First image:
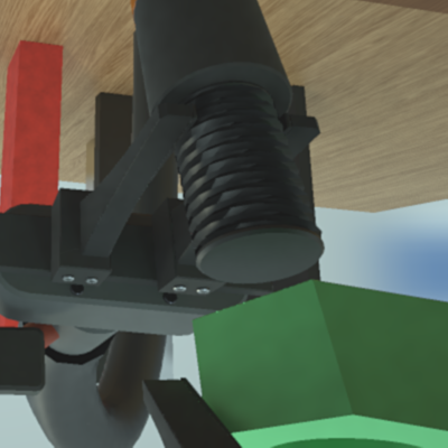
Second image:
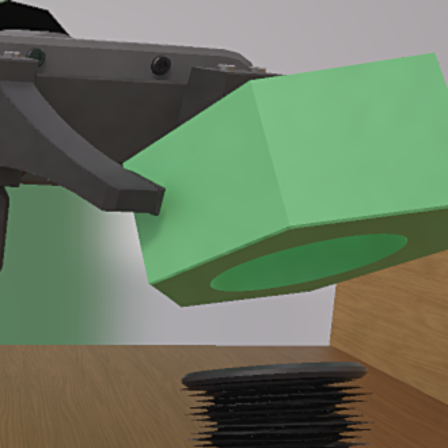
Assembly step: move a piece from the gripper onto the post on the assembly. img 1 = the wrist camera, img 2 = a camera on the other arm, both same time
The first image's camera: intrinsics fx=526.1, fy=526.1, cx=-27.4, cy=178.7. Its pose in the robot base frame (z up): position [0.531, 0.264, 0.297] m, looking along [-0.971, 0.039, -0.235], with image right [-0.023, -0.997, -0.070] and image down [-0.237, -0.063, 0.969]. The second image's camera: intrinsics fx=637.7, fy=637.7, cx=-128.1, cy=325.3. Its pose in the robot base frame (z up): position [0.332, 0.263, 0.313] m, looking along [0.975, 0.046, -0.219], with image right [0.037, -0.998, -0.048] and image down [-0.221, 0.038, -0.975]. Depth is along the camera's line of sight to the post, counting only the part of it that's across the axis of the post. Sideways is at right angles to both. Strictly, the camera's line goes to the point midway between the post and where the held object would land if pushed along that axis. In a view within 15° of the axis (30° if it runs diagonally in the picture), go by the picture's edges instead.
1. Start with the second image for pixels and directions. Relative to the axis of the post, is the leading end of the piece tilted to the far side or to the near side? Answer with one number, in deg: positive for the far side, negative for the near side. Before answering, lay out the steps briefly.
Leading end at (302, 265)
20 mm back along its center line: (269, 144)
If it were straight, that would be at (284, 139)
The difference has a component of 1.2 px to the far side
At about 2.31 px/mm, that's 1.2 / 2.31 = 0.5 mm
Its rear end leans asin(0.5 / 20) = 1° that way, so its leading end points to the near side
Final answer: -1
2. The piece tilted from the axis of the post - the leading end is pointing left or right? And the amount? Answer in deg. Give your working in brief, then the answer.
Leading end at (302, 265)
20 mm back along its center line: (269, 144)
If it were straight, that would be at (284, 139)
The difference has a component of 15.5 px left
At about 7.79 px/mm, that's 15.5 / 7.79 = 2.0 mm
Its rear end leans asin(2.0 / 20) = 6° that way, so its leading end points right
Final answer: 6° right
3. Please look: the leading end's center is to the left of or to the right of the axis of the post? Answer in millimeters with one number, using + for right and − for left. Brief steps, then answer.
Leading end at (302, 265), post at (267, 369)
Gap along the axis ≈ 15.2 mm
Pushed straight on, it lands at (316, 367)
Its miss has a component of 49.2 px right
Scale that way ≈ 8.18 px/mm
Offset = 49.2 / 8.18 = 6.0 mm
Final answer: 6.0
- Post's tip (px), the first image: (258, 260)
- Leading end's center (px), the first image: (313, 339)
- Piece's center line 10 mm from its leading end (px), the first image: (328, 395)
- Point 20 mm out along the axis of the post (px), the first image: (286, 361)
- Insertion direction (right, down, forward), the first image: [0.07, -0.81, 0.58]
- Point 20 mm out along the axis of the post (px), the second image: (250, 238)
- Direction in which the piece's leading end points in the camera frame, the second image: [0.10, 0.97, -0.24]
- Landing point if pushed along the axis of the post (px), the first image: (290, 264)
